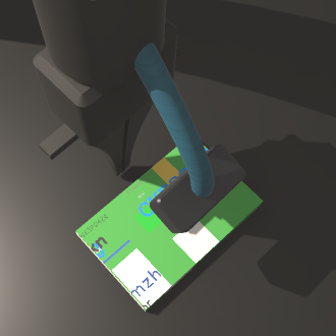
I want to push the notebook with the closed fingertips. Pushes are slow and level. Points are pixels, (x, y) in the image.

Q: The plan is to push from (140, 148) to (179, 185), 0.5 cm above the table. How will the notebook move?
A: It slides, and turns clockwise by about 15° (seen from above).
